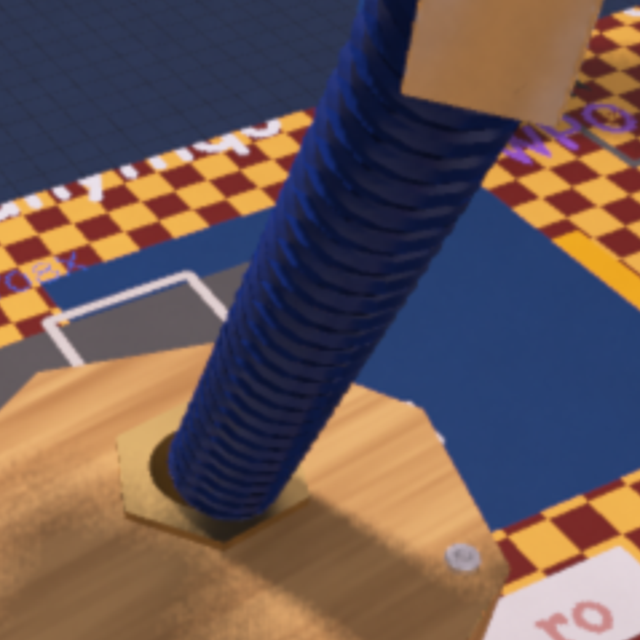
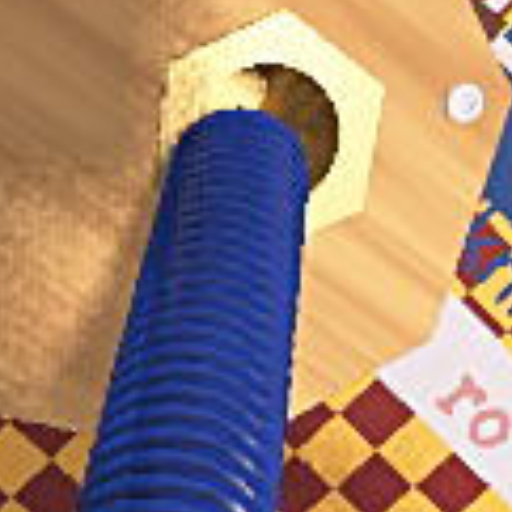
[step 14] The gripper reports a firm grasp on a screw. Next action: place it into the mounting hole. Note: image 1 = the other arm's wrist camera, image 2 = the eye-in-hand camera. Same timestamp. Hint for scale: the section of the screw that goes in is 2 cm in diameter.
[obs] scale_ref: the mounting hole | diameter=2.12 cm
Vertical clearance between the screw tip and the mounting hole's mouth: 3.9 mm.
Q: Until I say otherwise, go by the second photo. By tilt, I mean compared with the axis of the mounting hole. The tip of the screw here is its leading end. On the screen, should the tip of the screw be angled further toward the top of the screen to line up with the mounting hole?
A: No
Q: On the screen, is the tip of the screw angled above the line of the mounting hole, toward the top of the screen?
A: Yes
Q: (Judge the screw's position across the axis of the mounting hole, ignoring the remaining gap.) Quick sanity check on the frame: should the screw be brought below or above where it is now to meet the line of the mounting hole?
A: Above
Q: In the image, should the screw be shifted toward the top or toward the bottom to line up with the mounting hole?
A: Toward the top
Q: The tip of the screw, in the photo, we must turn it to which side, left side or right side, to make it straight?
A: left
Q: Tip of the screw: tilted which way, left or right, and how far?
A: 11° to the right
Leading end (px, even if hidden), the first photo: [225, 470]
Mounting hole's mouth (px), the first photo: [210, 465]
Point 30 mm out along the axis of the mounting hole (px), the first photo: [217, 319]
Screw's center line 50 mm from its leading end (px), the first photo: [331, 271]
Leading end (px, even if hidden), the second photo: [239, 168]
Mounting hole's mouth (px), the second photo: [267, 137]
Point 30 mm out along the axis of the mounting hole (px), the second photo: [301, 178]
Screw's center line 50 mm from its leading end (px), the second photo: [202, 375]
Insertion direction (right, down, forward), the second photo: [-0.04, -0.34, 0.94]
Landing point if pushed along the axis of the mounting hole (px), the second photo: [236, 163]
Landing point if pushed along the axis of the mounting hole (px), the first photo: [223, 487]
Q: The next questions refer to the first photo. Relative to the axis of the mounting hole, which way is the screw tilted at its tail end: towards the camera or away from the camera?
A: Towards
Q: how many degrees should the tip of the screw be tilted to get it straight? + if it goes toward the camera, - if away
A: +15°
